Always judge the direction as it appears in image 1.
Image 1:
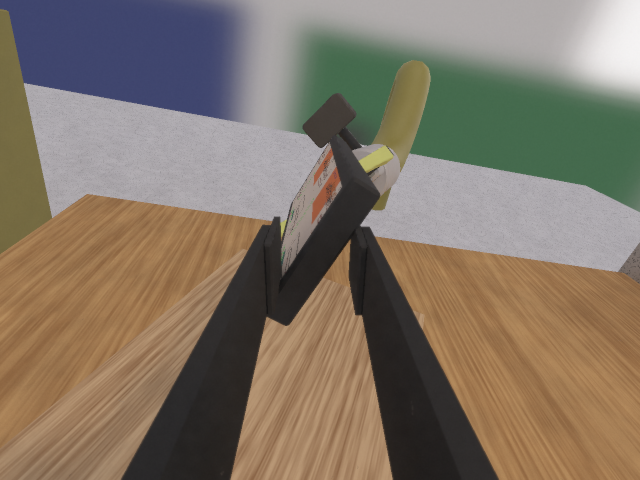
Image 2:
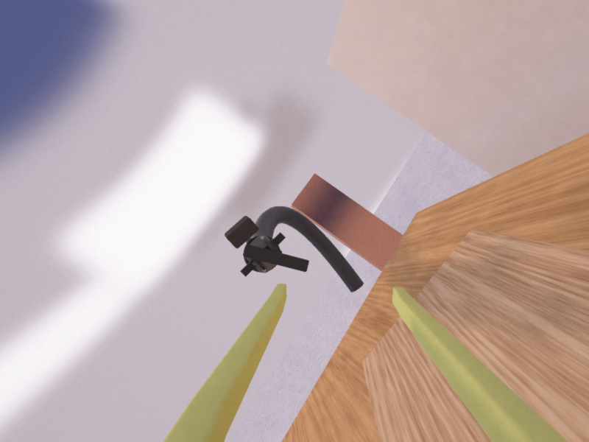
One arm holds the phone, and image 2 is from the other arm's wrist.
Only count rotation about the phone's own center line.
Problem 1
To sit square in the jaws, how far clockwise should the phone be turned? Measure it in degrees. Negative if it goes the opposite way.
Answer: -30.9
